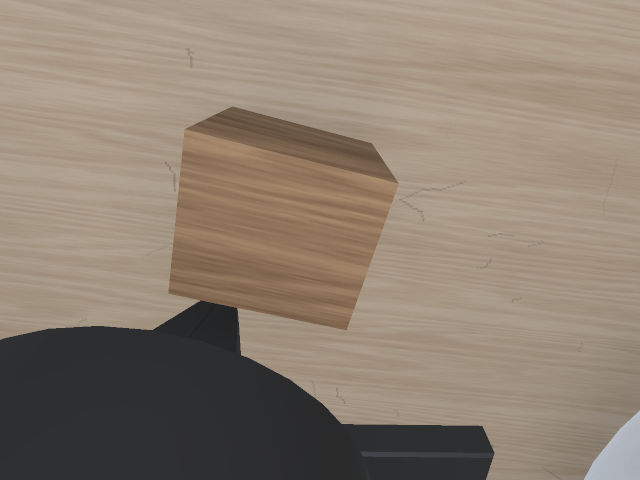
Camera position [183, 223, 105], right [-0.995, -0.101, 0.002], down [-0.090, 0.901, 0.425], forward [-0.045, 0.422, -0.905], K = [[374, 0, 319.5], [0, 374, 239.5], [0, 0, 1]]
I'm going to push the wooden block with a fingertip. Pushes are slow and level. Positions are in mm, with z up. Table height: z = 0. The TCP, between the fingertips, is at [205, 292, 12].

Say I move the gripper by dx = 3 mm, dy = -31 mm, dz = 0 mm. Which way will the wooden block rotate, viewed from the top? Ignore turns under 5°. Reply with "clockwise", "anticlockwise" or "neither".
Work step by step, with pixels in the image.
The push goes from [225, 309] to [213, 210].
In the image, it goes mostly up.
The center of mass is at [284, 208]. Projected to the push's height, it's at [286, 198].
The push's line passes left of the center of mass.
Pushing up, left of the center of mass, turns it clockwise.
Answer: clockwise

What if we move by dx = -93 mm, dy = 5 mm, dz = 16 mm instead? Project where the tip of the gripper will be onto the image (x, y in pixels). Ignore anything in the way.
[547, 387]

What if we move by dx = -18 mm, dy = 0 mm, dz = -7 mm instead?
[288, 301]

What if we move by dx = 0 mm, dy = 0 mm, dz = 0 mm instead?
[225, 308]
